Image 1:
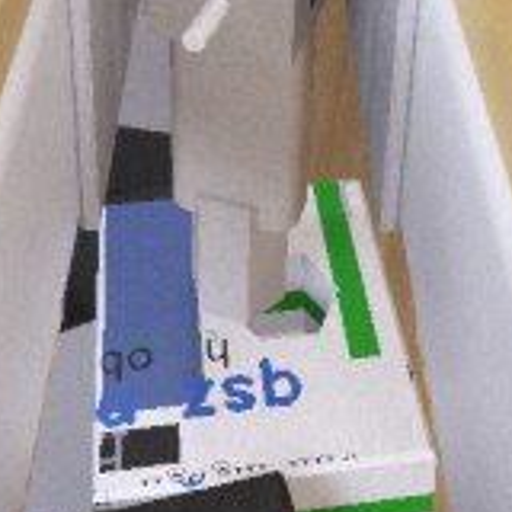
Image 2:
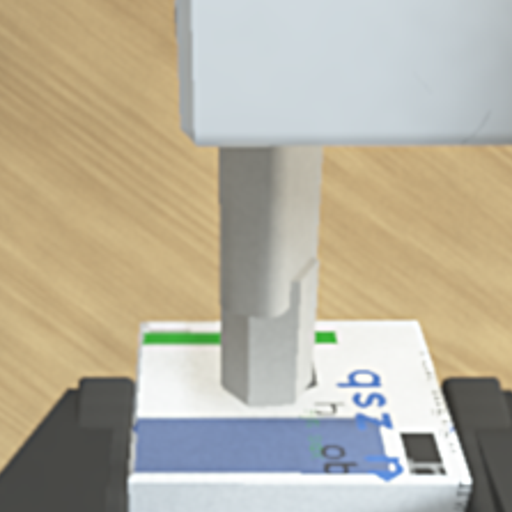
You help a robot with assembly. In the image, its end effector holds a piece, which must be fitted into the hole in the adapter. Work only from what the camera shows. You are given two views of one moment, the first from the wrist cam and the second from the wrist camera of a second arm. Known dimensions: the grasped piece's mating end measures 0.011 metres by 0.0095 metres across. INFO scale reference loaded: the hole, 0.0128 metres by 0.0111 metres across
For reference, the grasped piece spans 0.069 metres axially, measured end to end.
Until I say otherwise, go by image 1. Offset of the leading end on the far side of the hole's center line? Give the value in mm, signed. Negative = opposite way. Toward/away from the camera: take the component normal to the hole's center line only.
0.5
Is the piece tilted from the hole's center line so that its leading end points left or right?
Left
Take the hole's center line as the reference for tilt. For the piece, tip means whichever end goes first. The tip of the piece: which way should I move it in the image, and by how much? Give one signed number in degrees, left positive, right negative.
-3°
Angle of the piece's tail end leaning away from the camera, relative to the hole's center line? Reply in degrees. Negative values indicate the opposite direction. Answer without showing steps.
2
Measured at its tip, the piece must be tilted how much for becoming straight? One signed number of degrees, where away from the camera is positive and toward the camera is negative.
+2°
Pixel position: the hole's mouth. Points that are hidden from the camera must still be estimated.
(282, 295)
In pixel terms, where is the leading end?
(238, 286)
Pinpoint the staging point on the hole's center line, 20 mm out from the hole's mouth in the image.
(278, 159)
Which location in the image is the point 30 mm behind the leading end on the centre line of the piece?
(241, 64)
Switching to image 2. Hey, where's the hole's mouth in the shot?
(271, 371)
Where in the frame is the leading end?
(266, 385)
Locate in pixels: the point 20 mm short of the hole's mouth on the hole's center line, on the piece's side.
(281, 223)
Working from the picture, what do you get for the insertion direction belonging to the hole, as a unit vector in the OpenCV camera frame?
[0.02, 0.77, 0.64]
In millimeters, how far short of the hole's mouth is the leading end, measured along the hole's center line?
1.2 mm
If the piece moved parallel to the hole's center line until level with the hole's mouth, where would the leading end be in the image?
(265, 393)
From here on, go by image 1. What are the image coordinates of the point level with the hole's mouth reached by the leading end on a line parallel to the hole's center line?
(238, 293)
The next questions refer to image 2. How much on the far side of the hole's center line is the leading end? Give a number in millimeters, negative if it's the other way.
-4.9
